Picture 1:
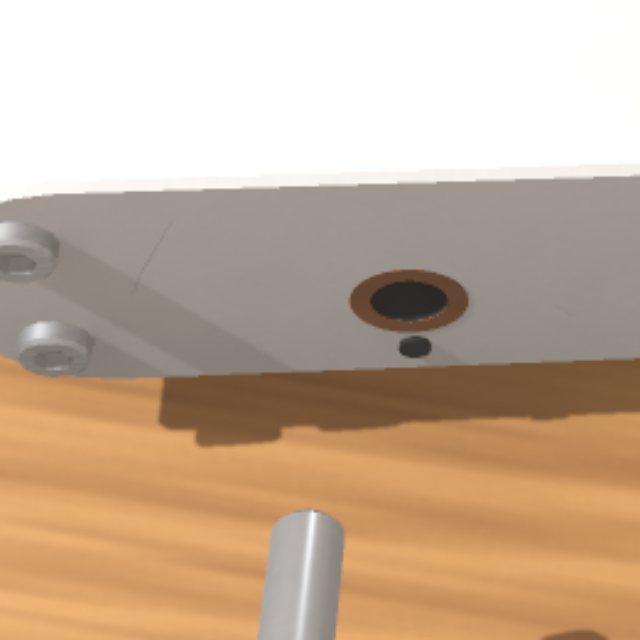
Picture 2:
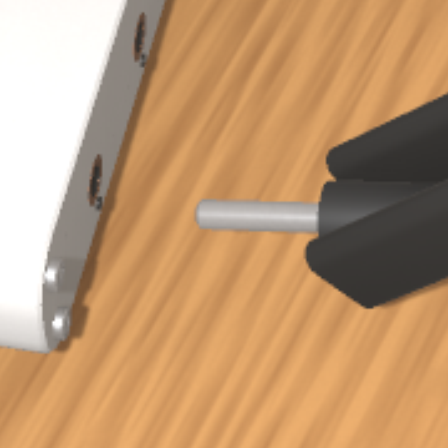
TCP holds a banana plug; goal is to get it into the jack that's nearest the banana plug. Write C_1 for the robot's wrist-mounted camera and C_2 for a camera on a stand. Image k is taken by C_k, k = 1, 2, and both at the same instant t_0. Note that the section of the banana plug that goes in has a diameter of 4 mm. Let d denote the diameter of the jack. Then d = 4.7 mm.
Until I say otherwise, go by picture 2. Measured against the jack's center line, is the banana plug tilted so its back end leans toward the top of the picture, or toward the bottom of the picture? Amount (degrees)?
up, 6°

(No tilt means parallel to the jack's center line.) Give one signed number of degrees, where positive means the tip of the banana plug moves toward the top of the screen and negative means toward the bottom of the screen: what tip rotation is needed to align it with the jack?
6

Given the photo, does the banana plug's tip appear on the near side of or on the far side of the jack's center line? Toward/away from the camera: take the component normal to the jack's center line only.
near side

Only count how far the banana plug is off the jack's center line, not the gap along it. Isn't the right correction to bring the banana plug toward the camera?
No

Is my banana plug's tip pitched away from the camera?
Yes.

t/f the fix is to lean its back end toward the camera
false
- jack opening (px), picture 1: (409, 301)
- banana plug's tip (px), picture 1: (309, 525)
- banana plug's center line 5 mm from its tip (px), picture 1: (300, 602)
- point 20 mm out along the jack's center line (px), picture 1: (397, 616)
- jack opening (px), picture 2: (95, 180)
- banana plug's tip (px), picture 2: (198, 214)
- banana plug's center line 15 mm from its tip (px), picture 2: (306, 217)
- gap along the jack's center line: 15.6 mm
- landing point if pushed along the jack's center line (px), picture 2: (85, 197)
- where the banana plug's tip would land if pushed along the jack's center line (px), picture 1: (325, 282)

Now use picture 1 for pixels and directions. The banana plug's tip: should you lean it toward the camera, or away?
toward

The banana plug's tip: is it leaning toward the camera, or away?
away
